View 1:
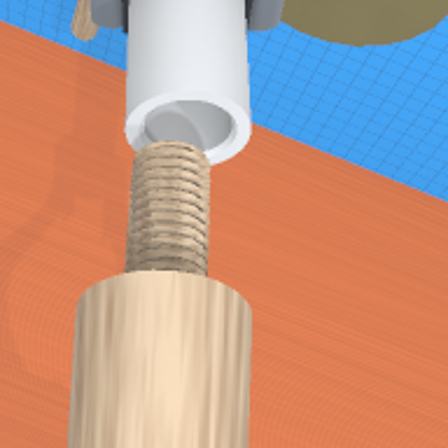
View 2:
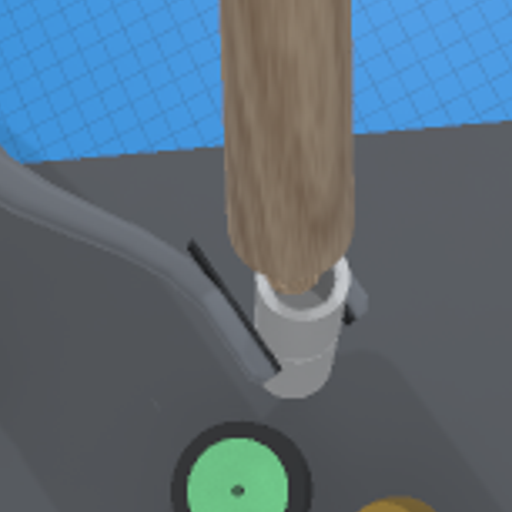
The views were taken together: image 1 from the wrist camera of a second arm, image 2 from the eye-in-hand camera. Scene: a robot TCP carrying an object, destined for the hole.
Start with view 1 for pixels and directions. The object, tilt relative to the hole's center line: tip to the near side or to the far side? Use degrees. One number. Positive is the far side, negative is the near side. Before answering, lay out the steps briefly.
If it were straight, the object would be seen about 54° from end-on
It's seen about 53° from end-on
Its back end leans 54 - 53 = 1° to the near side, so its tip points to the far side
=> 1
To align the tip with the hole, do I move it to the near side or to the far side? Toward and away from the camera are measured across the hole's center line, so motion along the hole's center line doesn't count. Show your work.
View 1: tip at x=171, y=162, hole at x=188, y=131
View 2: tip at x=292, y=269, hole at x=303, y=276
Let g be the gap along the axis, d the offset away from view 1's camera, and s the offset to the right in view 1
s ≈ -2.2 mm
In view 1 it looks 3.9 mm out along the axis: 0.79 g + 0.61 d + 0.01 s = 3.9
In view 2 it looks 1.0 mm out along the axis: 0.34 g - 0.66 d + 0.66 s = 1.0
Solving: g = 5.6 mm, d = -0.8 mm
=> far side
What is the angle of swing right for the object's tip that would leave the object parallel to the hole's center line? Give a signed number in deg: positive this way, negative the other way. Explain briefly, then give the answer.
Tip at x=171, y=162
30 mm back along its center line: x=160, y=380
If it were straight, that would be at x=171, y=383
The difference has a component of 10.5 px left
At about 9.1 px/mm, that's 10.5 / 9.1 = 1.2 mm
Its back end leans asin(1.2 / 30) = 2° that way, so its tip points right
=> -2
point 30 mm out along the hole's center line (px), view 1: x=190, y=340
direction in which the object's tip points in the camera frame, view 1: [0.04, -0.83, 0.56]
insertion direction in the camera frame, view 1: [0.00, -0.84, 0.54]
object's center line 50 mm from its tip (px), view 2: x=289, y=146
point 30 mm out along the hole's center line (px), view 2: x=311, y=210
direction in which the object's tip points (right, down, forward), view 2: [-0.02, 0.41, 0.91]
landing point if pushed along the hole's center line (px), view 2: x=290, y=280
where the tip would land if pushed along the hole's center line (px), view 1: x=171, y=127
